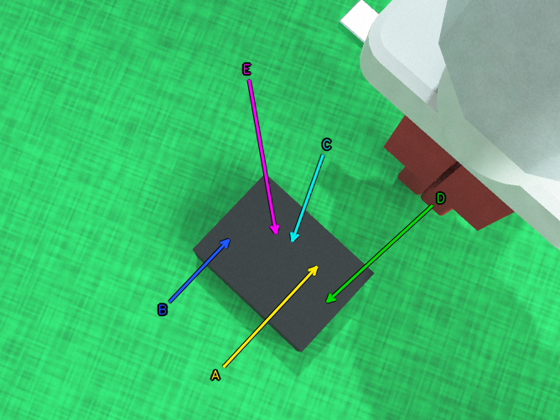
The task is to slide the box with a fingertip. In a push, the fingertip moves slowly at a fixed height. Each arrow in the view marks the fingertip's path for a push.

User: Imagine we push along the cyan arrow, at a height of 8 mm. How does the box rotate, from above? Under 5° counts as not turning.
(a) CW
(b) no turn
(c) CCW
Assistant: b
